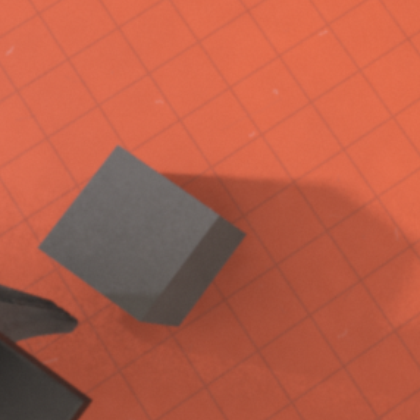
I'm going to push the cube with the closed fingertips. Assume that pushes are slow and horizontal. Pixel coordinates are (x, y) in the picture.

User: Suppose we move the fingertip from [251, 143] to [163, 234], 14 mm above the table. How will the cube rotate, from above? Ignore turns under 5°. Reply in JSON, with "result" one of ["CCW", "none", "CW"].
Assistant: {"result": "none"}
